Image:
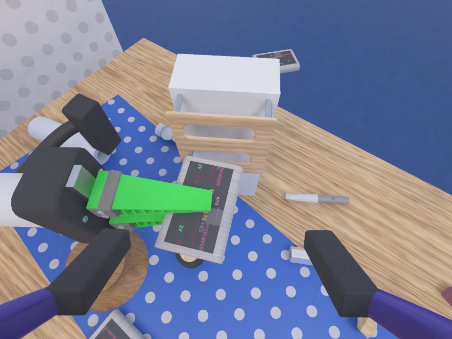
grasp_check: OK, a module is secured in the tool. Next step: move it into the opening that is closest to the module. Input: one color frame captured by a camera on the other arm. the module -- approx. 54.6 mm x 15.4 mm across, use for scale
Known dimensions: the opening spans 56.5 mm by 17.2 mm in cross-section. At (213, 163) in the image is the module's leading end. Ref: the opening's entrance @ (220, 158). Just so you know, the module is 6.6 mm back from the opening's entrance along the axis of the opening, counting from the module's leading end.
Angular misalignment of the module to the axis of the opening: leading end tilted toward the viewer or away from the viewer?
Toward
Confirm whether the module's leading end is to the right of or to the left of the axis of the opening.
Left
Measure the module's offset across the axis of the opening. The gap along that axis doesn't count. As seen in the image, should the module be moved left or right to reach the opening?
Right
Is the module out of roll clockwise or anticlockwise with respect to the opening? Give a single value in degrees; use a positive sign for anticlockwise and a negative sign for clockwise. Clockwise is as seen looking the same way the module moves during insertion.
1
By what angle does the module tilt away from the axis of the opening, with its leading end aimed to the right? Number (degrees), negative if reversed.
8
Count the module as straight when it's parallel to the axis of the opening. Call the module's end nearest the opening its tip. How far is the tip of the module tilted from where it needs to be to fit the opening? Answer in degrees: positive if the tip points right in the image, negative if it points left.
+8°
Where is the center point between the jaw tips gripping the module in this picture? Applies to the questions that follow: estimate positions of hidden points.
(212, 205)
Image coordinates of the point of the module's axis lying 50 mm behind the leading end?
(198, 216)
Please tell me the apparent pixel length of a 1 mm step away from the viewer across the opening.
0.5
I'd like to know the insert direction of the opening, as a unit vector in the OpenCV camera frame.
[0.09, -0.88, 0.47]
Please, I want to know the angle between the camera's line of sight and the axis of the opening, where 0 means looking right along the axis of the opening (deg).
60 degrees
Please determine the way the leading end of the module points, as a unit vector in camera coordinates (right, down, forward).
[0.23, -0.89, 0.39]
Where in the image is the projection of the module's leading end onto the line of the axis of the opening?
(219, 164)
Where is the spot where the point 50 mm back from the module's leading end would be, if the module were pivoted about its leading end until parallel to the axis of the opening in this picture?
(207, 217)
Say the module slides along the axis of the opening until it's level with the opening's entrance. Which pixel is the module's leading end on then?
(214, 157)
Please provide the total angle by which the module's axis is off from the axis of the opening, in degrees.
9 degrees
